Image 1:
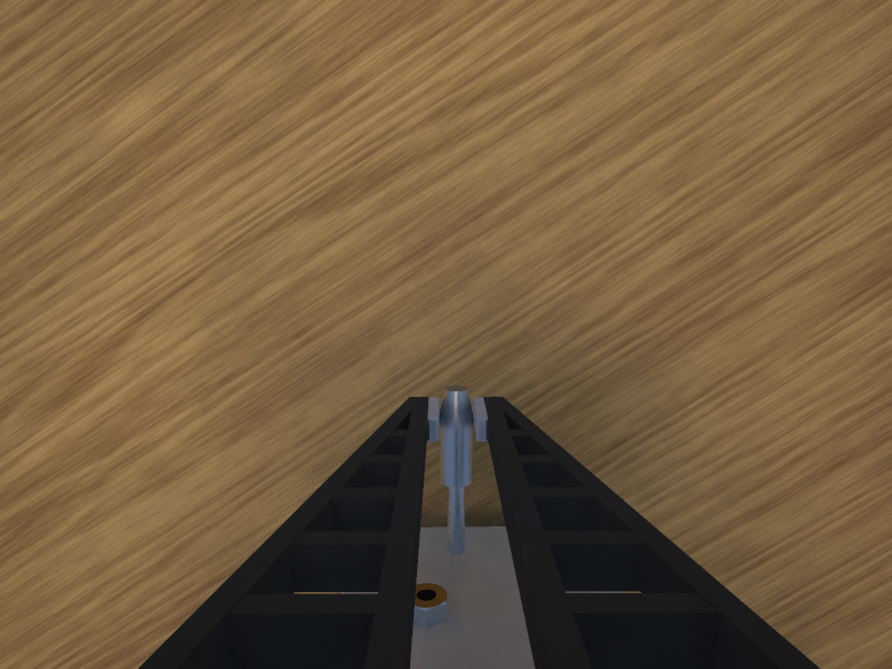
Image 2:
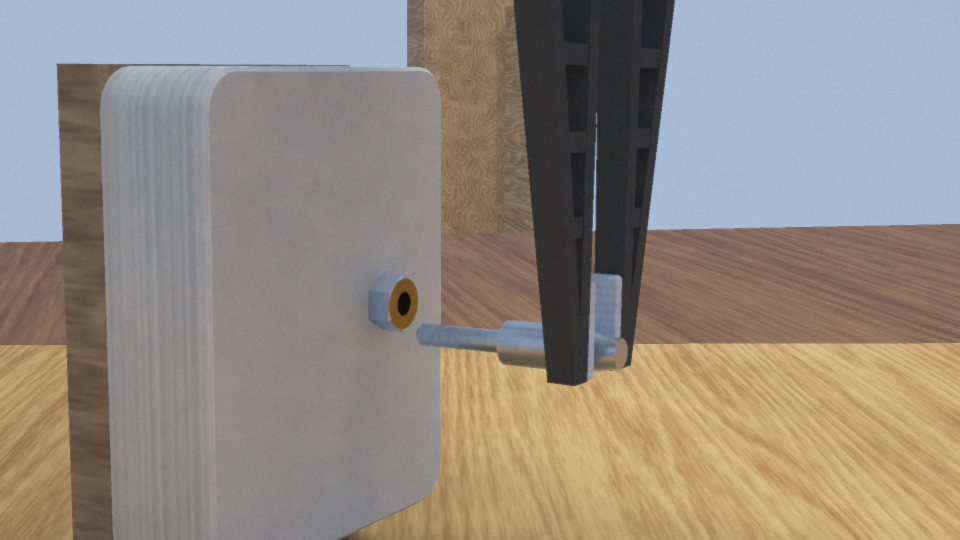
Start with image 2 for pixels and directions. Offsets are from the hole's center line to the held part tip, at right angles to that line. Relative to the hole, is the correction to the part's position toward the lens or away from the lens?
Away from the lens
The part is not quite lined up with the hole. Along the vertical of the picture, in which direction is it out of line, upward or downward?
Downward
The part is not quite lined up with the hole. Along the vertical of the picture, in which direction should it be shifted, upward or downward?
Upward
